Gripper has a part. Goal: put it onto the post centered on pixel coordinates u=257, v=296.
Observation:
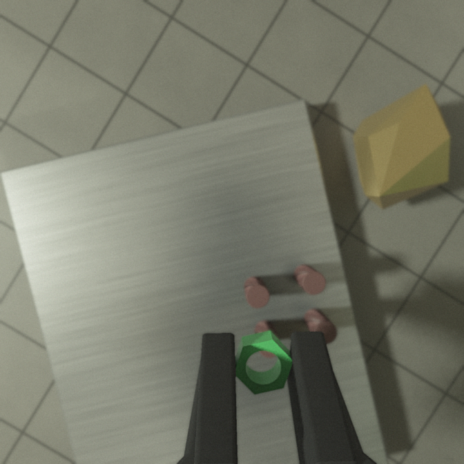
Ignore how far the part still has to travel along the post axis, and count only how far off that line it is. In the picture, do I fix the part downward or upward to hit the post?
Fix it upward in the picture.
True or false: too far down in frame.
True
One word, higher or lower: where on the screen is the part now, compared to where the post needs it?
lower
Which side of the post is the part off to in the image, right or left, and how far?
Left, 1 mm
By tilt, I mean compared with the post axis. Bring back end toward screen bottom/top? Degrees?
Toward screen top, 5°
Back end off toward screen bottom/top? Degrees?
Toward screen bottom, 5°
